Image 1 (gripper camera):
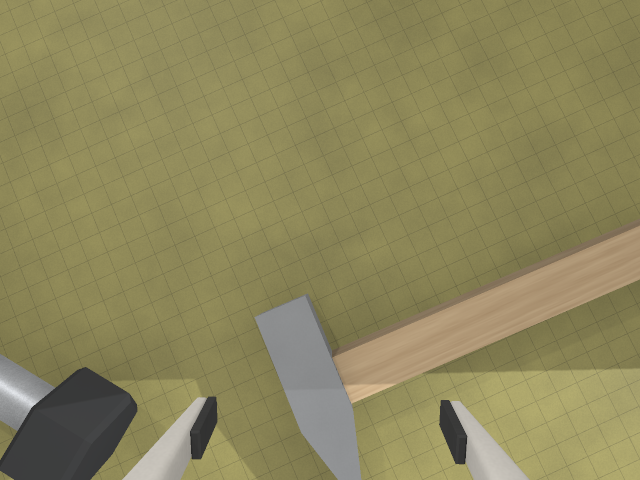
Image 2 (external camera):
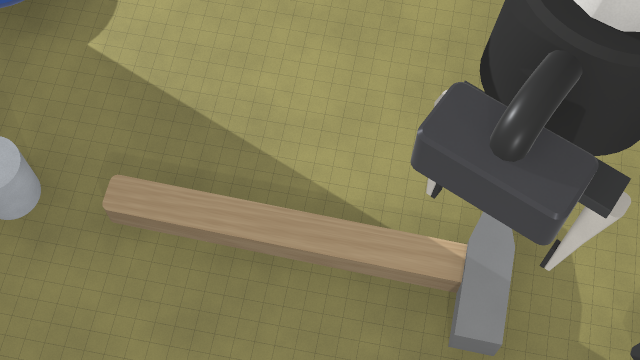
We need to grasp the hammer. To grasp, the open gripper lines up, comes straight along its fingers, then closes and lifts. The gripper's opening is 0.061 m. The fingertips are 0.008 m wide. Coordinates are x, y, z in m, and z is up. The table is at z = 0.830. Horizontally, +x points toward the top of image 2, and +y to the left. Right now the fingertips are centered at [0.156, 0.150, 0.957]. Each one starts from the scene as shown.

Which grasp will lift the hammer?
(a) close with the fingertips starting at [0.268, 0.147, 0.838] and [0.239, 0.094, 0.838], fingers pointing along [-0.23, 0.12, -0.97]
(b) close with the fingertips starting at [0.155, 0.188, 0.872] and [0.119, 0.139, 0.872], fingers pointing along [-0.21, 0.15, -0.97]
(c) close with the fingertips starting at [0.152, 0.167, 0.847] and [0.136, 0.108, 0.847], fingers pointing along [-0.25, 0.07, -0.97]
(c)
